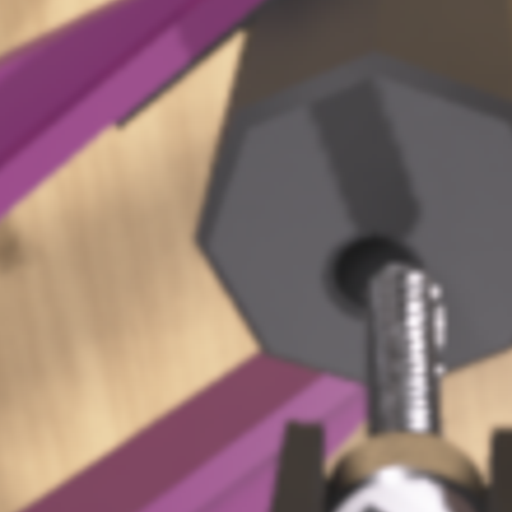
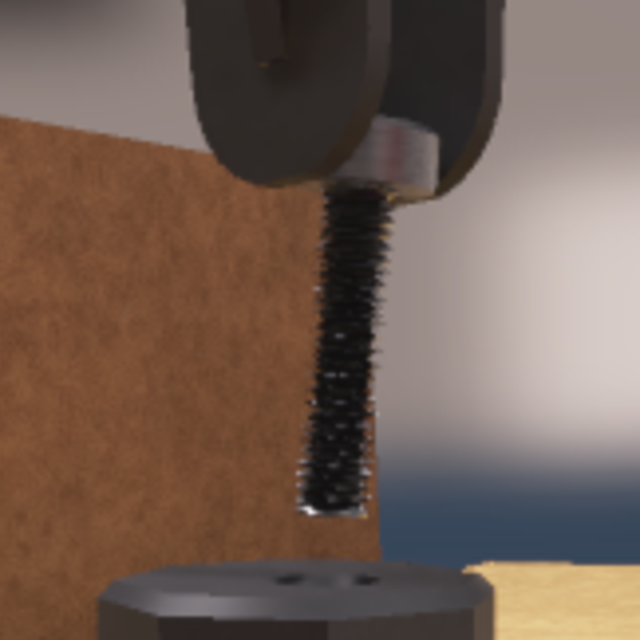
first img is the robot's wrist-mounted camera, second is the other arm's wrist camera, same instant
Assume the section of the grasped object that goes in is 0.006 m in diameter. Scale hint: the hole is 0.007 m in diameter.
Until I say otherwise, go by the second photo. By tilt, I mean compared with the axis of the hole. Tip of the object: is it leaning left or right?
Left.
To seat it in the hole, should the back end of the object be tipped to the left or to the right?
left
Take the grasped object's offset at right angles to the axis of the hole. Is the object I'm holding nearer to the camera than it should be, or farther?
It's farther than it should be.
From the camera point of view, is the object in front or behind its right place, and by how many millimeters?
Behind, 2.7 mm
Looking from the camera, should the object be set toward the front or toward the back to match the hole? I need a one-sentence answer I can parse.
It should be set toward the front.
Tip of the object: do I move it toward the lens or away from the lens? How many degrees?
Toward the lens, 3°
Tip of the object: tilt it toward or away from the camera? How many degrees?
Toward, 3°
